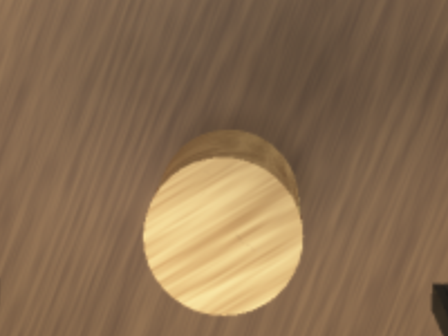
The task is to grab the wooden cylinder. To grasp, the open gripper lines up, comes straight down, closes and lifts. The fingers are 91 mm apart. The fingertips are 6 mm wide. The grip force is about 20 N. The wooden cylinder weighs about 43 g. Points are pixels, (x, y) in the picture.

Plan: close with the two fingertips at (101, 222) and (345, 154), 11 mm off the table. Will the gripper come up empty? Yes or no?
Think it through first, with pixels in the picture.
Way in: clear.
The fingers overlap it by 23 mm from their tips.
Width at the pads: 50 mm
Once gripped, the pads press on it about 10° from head-on.
Weight: about 43 g
Center of mass: (226, 216), 8 mm horizontally from the middle of where it's gripped
The pads can hold that.
Answer: No
